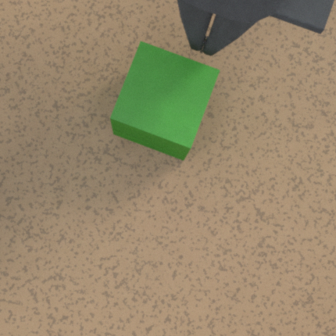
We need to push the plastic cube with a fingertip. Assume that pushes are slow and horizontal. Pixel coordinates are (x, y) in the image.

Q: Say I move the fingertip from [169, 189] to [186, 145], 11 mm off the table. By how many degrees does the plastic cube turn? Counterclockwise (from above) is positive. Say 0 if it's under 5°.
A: 13

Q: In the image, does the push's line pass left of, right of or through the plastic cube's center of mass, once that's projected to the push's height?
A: Right of it

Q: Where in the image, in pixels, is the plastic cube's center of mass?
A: [163, 104]

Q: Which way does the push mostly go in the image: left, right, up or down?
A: up
